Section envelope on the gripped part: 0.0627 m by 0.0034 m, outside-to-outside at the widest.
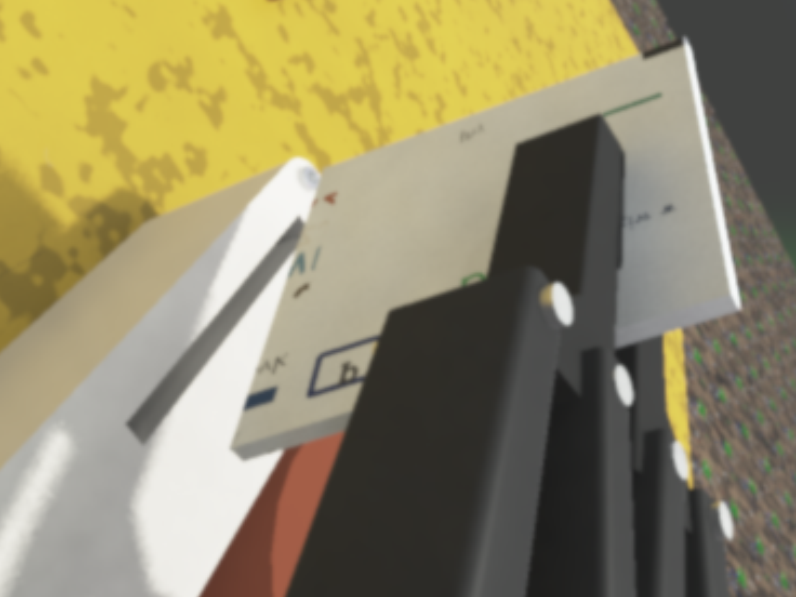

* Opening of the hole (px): [234, 310]
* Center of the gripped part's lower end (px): [288, 292]
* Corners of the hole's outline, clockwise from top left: [298, 213], [310, 231], [143, 446], [125, 423]
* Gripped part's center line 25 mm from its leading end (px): [419, 248]
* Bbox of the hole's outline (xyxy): [125, 213, 310, 446]
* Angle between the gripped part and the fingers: 94°
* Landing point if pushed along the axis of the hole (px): [210, 323]
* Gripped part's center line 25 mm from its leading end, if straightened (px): [413, 244]
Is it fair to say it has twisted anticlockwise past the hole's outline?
Yes
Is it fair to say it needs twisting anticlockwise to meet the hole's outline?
No
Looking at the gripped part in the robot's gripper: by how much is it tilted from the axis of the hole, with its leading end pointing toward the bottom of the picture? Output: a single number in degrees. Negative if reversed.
-2
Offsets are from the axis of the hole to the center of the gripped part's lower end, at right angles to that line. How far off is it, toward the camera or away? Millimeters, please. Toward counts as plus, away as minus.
+6.7 mm
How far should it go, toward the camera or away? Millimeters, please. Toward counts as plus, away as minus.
-6.7 mm
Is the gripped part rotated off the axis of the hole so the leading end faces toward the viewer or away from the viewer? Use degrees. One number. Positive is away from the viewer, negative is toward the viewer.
-4
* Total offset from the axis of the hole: 0.68 cm
